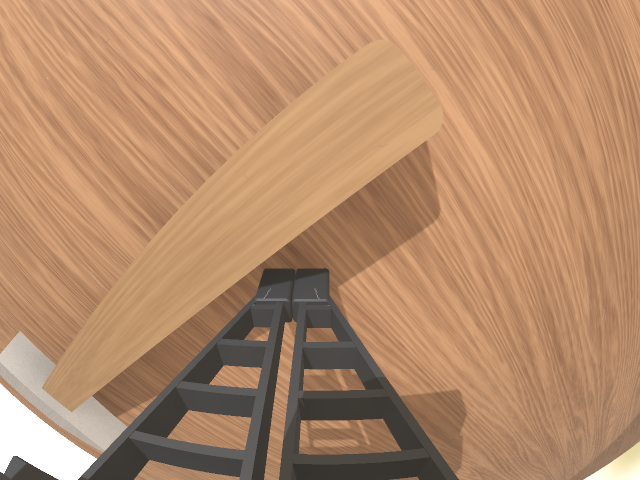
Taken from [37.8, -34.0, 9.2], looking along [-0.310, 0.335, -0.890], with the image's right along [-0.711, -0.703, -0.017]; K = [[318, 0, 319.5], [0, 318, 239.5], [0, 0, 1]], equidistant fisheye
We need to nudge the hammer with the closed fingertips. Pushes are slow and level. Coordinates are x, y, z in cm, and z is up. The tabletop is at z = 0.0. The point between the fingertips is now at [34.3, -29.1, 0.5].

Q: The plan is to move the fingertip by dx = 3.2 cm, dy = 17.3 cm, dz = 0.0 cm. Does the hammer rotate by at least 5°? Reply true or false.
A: false
